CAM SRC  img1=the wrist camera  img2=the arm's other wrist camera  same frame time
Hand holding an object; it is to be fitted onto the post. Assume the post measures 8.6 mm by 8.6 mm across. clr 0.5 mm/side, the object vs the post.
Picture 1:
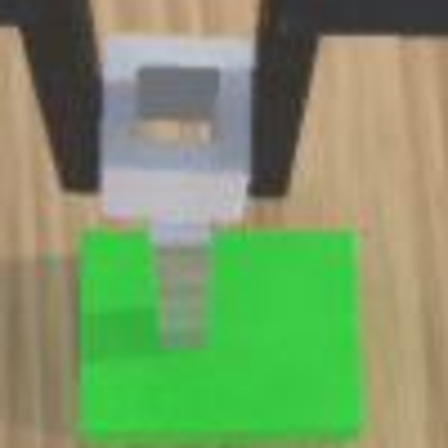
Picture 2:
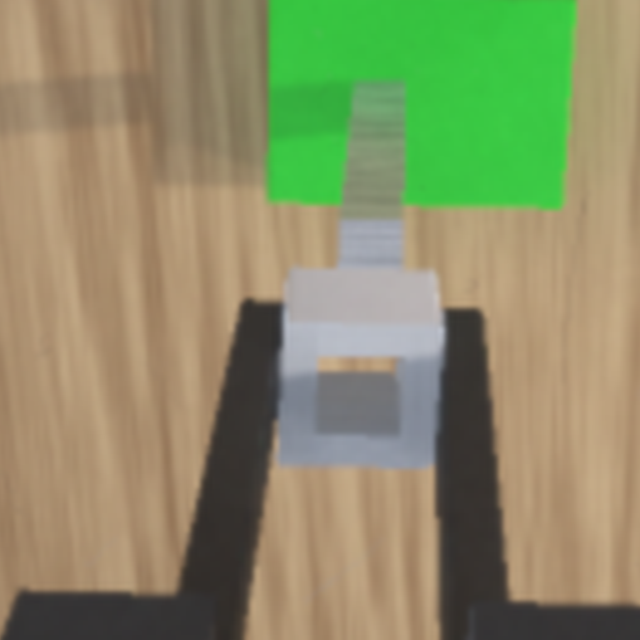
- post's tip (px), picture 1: (180, 218)
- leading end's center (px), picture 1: (173, 156)
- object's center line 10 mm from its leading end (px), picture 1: (176, 119)
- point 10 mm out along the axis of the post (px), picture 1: (180, 191)
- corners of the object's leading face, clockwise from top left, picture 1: (107, 91), (242, 97), (240, 222), (101, 216)
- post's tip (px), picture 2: (370, 249)
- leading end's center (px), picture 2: (358, 335)
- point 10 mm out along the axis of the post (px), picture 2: (368, 284)
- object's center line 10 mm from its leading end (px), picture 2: (359, 377)
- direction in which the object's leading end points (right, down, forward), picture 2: [-0.12, -0.24, 0.96]
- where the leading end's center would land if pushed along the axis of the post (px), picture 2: (364, 251)
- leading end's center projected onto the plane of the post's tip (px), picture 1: (174, 219)
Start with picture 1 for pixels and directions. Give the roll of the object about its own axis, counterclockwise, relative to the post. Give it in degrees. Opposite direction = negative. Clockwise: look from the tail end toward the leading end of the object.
-2
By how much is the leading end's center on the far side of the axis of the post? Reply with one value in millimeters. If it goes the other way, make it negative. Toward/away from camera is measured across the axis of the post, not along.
-0.2
